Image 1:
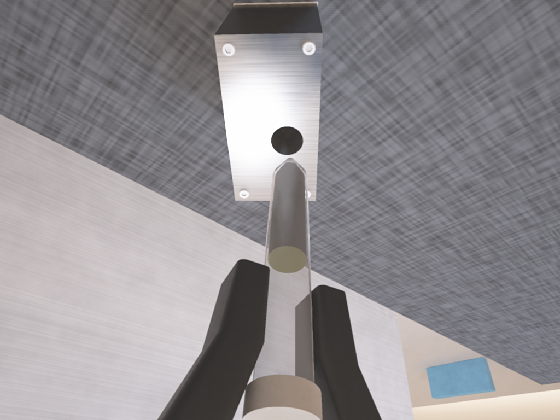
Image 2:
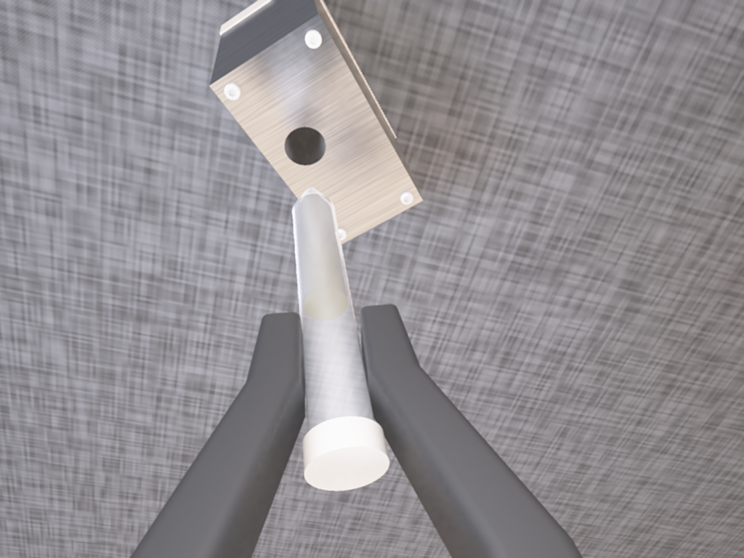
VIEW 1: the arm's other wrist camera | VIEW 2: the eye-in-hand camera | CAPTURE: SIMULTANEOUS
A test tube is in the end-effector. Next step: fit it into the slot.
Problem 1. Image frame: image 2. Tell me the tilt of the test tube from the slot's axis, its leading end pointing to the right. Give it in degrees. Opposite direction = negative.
0
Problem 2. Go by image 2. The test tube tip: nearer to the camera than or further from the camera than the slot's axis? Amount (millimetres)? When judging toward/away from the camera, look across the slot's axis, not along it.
4.8 mm further
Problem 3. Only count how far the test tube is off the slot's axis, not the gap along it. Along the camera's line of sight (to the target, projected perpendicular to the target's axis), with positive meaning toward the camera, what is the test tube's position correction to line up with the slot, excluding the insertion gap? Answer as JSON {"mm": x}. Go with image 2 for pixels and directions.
{"mm": 4.8}
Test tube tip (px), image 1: [290, 160]
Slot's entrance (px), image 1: [286, 141]
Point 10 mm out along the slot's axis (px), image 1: [286, 151]
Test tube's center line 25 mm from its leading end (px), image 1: [289, 195]
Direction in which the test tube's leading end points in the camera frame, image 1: [0.04, -0.63, 0.78]
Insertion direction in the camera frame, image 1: [0.04, -0.63, 0.78]
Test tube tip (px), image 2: [311, 192]
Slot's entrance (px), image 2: [305, 146]
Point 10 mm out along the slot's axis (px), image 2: [306, 158]
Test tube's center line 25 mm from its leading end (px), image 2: [316, 233]
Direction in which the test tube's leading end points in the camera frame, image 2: [-0.16, -0.65, 0.74]
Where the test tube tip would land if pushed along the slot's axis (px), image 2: [306, 158]
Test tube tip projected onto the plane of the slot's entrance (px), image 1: [291, 133]
